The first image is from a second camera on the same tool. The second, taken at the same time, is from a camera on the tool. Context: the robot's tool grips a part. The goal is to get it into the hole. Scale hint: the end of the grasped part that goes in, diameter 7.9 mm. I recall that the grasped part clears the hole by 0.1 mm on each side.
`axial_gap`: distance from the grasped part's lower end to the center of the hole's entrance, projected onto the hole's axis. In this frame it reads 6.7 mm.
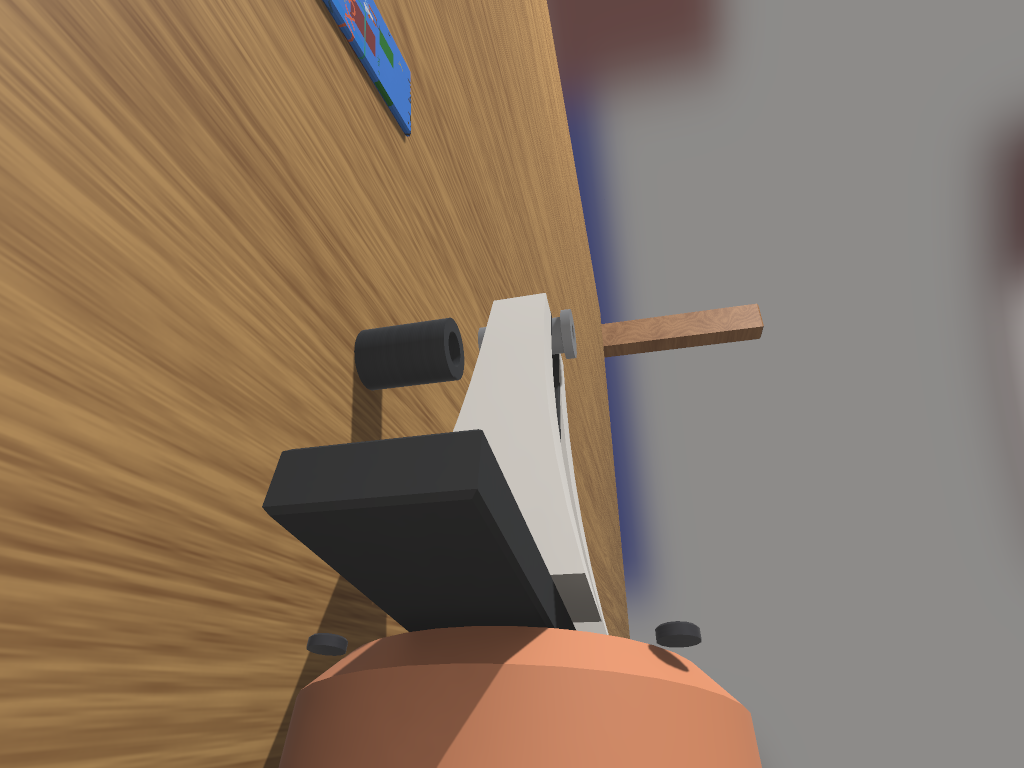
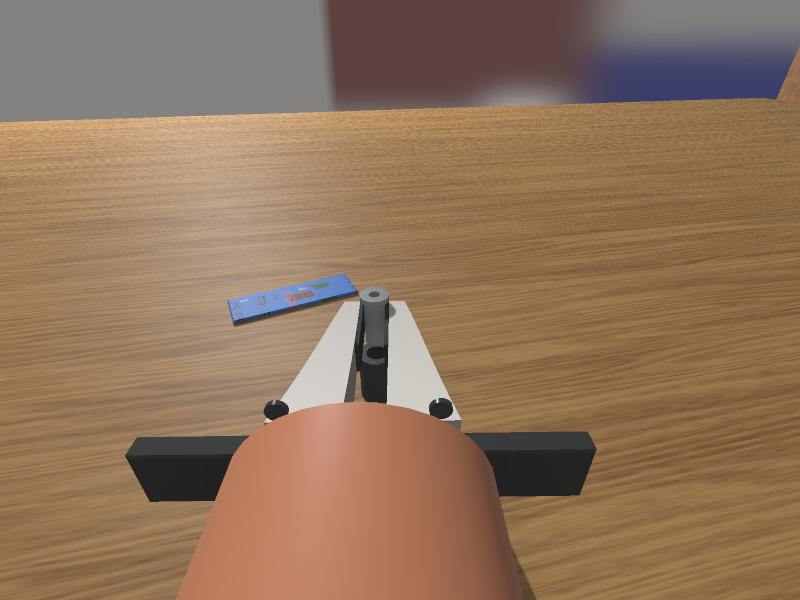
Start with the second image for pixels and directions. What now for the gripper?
It's lined up and straight, so guide it straight in.
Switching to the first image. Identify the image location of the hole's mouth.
(454, 349)
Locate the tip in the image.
(482, 345)
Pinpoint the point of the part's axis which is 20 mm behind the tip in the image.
(571, 333)
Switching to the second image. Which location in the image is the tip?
(375, 339)
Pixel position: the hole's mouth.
(376, 352)
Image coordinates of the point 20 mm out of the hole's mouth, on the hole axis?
(374, 310)
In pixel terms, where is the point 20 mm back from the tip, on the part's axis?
(374, 295)
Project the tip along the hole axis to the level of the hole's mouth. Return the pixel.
(376, 352)
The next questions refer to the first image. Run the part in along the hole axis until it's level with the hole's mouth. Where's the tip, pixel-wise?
(454, 348)
